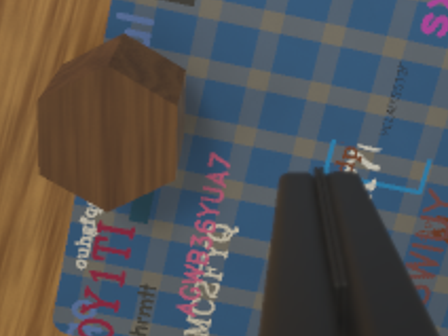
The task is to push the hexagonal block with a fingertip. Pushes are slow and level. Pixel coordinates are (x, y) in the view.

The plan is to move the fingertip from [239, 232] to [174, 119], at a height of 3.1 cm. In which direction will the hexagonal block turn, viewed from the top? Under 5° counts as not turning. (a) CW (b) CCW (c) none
b
